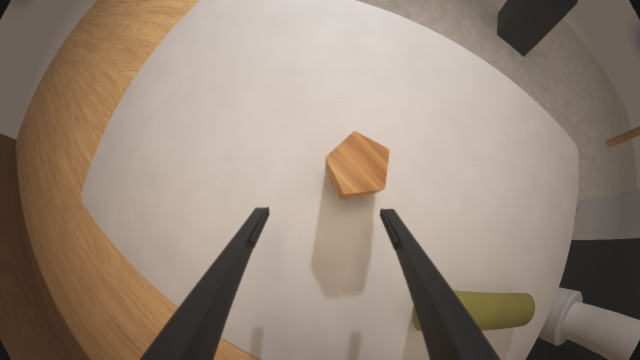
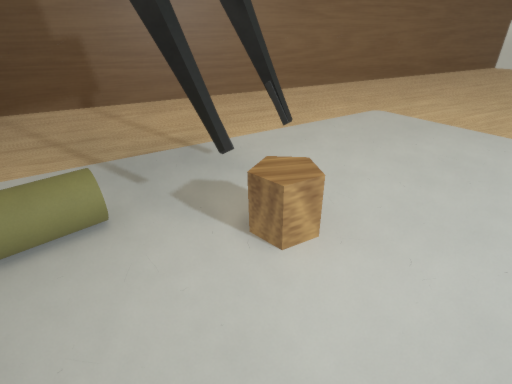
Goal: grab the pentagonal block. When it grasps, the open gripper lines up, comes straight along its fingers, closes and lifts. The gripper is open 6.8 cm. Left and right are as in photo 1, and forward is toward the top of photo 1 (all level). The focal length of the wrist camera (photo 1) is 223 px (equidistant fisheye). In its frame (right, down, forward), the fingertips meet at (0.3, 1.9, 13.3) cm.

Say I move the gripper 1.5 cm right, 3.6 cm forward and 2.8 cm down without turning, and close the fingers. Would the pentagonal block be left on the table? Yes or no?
No

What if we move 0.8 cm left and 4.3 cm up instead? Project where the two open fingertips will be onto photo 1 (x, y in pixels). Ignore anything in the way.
(229, 206) and (386, 209)

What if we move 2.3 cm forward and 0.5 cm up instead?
(268, 171) and (380, 172)

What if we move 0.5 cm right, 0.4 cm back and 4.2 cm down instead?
(288, 217) and (373, 218)

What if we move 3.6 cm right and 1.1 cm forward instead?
(327, 193) and (430, 193)

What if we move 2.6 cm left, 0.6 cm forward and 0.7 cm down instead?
(234, 201) and (336, 203)
